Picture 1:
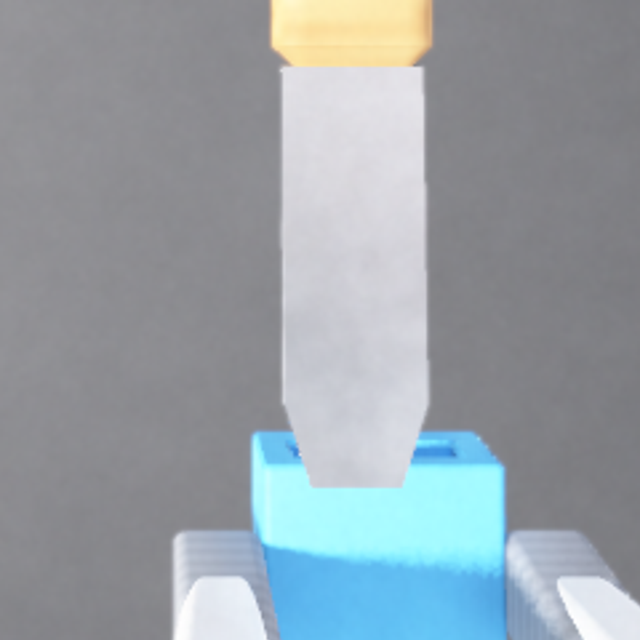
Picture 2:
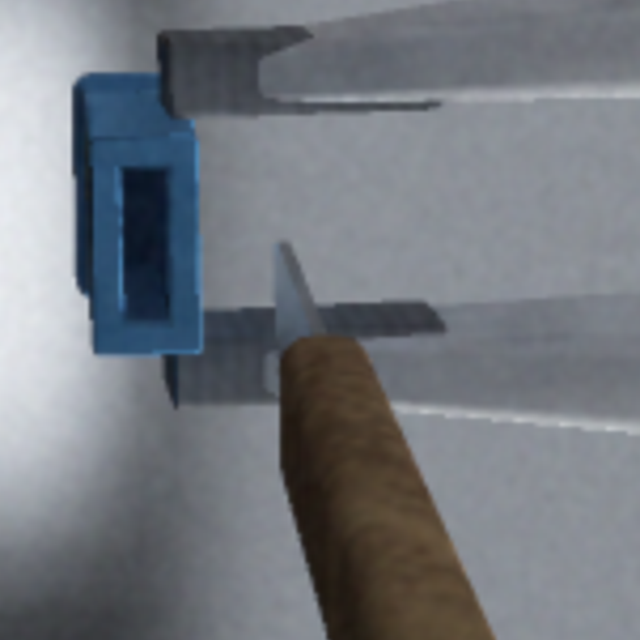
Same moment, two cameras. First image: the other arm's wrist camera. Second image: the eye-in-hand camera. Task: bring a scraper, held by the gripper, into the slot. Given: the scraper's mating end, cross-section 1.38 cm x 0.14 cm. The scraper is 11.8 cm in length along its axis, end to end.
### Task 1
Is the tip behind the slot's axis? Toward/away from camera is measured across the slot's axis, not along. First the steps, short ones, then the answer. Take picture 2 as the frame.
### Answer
Picture 2: tip at (277, 283), slot at (145, 246)
Picture 1: tip at (356, 487), slot at (373, 448)
Let g be the gap along the axis, d the offset away from picture 2's camera, and s the offset to the right in picture 2
s ≈ 13.3 mm
In picture 2 it looks 6.4 mm out along the axis: 0.27 g + 0.96 d - 0.09 s = 6.4
In picture 1 it looks -3.6 mm out along the axis: 0.96 g - 0.11 d - 0.26 s = -3.6
Solving: g = 0.7 mm, d = 7.7 mm
Answer: yes
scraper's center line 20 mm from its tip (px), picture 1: (353, 277)
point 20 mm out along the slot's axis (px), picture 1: (371, 259)
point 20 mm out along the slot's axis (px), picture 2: (154, 300)
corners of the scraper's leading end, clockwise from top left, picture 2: (273, 244), (279, 244), (280, 321), (274, 321)
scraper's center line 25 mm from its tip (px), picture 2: (303, 355)
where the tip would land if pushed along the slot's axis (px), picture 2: (276, 281)
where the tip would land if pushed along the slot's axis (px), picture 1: (356, 494)
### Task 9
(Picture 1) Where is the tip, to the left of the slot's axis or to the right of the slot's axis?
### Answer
left
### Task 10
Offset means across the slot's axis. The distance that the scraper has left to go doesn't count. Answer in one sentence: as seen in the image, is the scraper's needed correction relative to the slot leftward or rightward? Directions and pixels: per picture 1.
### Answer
Its needed correction is rightward.
